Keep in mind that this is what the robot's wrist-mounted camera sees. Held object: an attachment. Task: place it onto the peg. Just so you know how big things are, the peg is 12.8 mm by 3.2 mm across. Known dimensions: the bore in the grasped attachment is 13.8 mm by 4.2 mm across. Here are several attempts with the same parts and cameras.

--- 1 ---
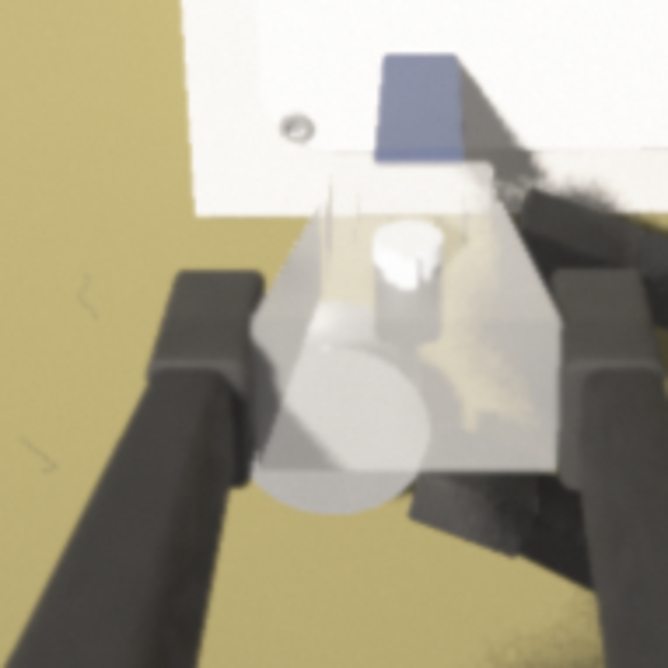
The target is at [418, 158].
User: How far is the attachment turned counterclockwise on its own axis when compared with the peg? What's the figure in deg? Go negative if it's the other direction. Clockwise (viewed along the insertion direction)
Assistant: -1
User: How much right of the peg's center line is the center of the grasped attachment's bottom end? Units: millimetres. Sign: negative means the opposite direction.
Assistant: -0.7
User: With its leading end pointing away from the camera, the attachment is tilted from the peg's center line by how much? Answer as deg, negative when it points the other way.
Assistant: 0
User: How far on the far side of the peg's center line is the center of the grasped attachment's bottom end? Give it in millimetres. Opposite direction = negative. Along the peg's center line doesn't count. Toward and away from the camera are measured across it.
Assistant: -2.1

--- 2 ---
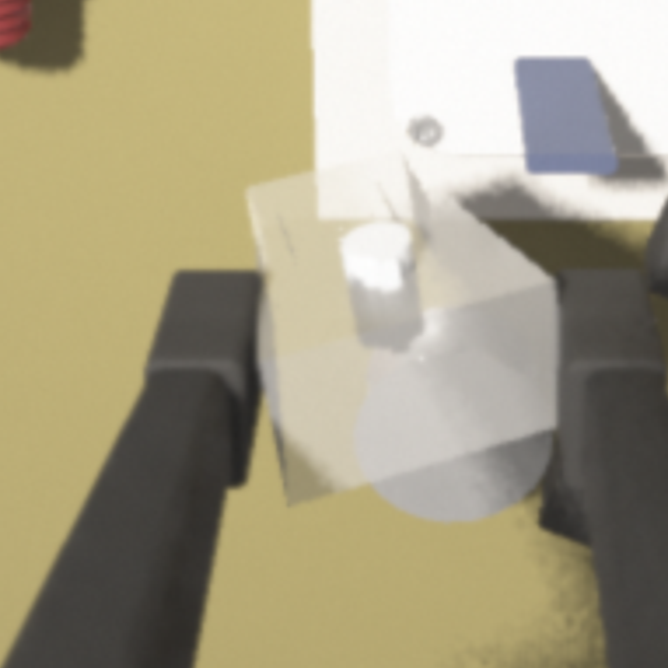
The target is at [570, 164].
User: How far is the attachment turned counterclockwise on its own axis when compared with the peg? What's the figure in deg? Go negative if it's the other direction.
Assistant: 7
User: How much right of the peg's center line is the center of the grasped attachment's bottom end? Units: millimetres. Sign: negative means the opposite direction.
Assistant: -32.1
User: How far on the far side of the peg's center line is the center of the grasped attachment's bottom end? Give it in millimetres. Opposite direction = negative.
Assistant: -2.6

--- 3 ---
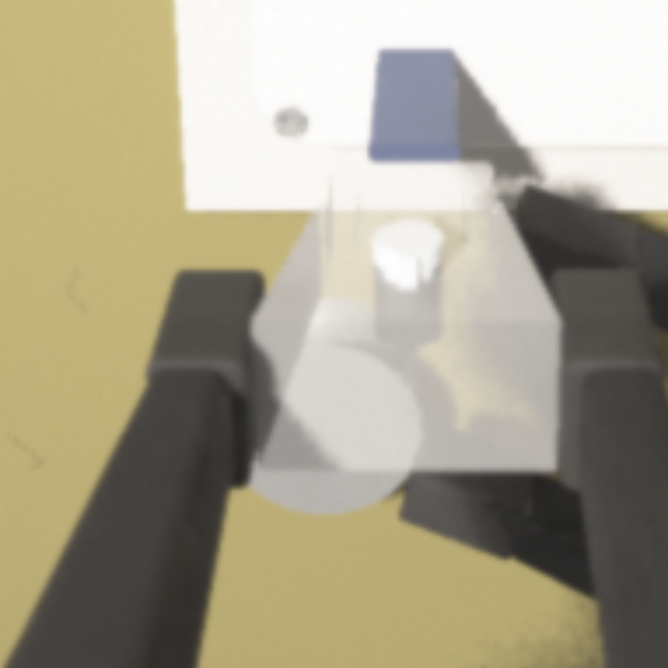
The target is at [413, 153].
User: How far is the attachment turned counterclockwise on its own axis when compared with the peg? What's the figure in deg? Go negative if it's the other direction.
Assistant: 0
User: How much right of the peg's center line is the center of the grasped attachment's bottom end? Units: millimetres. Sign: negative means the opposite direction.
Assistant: 0.0
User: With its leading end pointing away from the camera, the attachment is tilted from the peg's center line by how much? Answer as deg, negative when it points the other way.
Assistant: 0
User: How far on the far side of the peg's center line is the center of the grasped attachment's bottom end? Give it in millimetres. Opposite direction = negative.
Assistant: 0.1

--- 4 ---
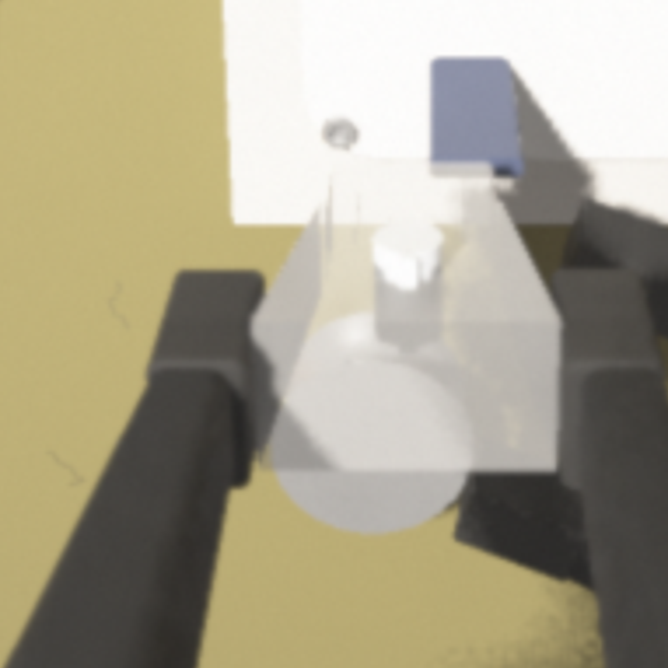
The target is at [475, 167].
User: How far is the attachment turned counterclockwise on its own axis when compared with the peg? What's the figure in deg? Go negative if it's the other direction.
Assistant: 0
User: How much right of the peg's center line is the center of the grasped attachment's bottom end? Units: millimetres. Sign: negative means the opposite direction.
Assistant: -8.5
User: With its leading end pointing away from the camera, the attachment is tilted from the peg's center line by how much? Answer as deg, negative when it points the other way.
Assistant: 0
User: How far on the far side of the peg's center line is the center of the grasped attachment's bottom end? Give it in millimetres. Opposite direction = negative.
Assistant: 0.5

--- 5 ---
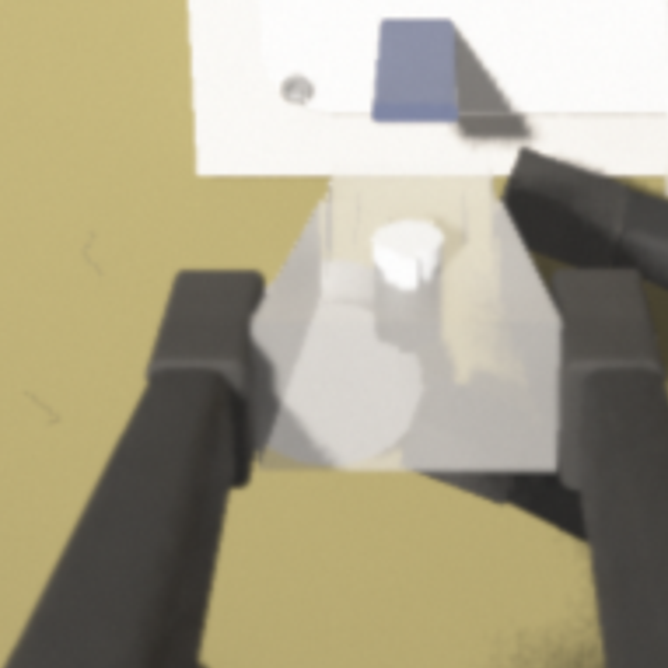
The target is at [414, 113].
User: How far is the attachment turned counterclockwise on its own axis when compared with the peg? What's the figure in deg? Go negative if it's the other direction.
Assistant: 0
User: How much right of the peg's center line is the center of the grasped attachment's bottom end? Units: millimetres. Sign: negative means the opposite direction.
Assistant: 0.0
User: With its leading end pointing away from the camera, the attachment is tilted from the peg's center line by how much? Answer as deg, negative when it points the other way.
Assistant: 0
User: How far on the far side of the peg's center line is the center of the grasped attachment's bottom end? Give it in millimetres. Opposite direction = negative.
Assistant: 0.0

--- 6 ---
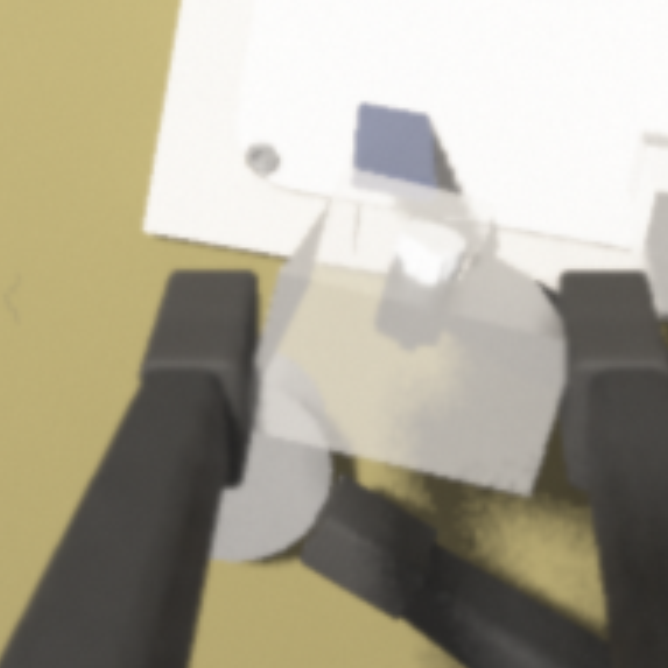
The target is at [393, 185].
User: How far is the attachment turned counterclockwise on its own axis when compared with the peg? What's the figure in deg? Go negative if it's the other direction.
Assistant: -4
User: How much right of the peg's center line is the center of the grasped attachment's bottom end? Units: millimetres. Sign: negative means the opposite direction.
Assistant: 1.9
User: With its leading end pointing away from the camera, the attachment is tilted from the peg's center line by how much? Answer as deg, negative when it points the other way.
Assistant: -2
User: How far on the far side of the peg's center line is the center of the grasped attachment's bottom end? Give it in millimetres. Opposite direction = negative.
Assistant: -3.7

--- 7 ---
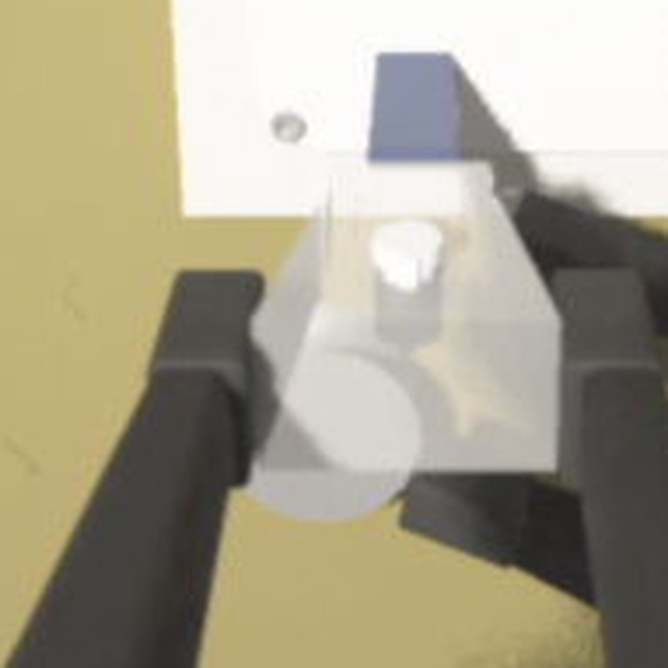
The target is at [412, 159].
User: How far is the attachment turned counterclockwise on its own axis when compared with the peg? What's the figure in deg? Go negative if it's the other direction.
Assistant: 0
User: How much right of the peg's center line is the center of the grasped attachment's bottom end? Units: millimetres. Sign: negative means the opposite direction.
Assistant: 0.0
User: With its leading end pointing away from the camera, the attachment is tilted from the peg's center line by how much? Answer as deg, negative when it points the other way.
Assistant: 0
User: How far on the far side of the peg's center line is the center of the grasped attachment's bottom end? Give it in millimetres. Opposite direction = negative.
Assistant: 0.1

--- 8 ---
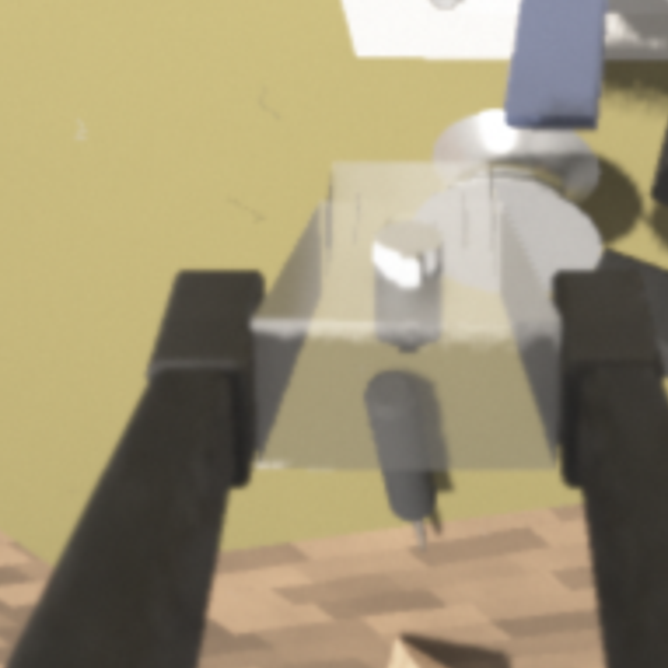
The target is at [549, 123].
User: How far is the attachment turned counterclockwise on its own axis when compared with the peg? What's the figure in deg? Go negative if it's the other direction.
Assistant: -6
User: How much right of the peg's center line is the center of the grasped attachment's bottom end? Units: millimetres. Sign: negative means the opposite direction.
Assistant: -16.4
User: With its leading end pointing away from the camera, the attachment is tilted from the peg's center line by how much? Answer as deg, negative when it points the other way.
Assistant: 27
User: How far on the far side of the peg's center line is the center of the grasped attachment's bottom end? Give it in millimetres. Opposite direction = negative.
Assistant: 4.2
